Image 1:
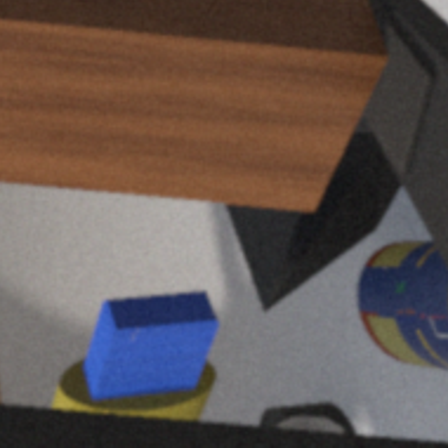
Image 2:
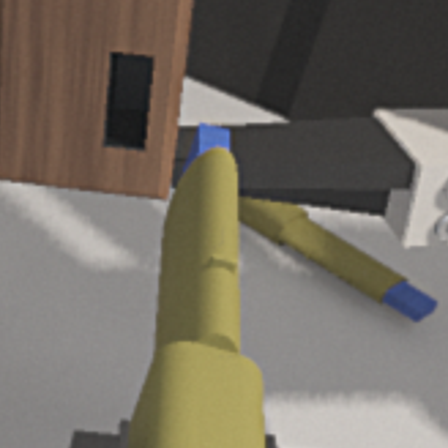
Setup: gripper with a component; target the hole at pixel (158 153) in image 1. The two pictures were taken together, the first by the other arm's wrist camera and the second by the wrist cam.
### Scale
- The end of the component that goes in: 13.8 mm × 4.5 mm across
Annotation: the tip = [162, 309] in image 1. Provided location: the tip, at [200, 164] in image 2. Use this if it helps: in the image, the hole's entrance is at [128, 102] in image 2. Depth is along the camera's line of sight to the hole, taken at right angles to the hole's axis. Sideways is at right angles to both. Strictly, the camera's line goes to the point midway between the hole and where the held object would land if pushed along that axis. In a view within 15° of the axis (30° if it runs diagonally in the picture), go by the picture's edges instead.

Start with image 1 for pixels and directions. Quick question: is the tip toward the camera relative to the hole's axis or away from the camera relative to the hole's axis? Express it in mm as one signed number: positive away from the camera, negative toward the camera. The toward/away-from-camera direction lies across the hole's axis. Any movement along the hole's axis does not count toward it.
-10.5
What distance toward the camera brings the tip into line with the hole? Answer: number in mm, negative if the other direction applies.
-10.5
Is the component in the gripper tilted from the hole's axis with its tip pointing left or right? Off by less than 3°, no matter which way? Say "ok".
ok
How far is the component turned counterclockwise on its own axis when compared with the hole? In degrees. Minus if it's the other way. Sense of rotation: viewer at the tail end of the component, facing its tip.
-11
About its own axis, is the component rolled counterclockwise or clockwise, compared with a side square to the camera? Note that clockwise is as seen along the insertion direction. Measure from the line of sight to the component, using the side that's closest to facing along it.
Clockwise
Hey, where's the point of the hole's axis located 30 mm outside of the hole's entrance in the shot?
[111, 291]
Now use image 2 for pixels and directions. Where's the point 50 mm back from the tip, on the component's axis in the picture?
[194, 355]
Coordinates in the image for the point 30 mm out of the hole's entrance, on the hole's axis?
[108, 190]
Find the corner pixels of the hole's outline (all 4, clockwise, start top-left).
[111, 53], [153, 57], [143, 150], [104, 145]
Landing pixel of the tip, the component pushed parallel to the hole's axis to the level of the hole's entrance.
[204, 123]
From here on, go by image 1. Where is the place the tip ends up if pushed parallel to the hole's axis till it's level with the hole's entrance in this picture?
[189, 240]
